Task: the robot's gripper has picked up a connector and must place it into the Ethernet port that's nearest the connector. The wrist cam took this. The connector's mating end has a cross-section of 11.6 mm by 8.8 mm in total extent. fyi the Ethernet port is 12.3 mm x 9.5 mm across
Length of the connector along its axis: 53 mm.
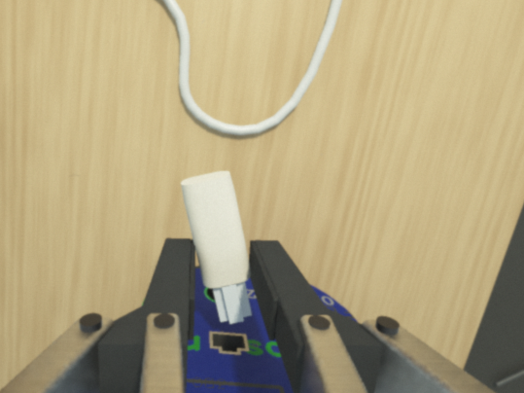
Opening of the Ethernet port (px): (228, 341)
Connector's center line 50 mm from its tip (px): (207, 186)
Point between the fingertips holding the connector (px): (222, 255)
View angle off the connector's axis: 56.2°
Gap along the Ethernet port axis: 11.9 mm
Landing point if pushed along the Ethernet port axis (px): (231, 341)
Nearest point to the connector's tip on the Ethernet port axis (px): (232, 313)
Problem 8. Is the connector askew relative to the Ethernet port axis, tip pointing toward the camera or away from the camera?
Away
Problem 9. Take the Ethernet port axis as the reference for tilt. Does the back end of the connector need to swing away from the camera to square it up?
Yes
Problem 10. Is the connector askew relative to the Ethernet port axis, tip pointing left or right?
Right
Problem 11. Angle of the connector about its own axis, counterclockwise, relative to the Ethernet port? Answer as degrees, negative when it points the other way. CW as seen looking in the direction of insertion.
0.9
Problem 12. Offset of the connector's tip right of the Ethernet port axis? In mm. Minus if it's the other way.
1.0
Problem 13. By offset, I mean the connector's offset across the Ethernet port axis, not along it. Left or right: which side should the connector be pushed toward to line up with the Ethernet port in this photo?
left
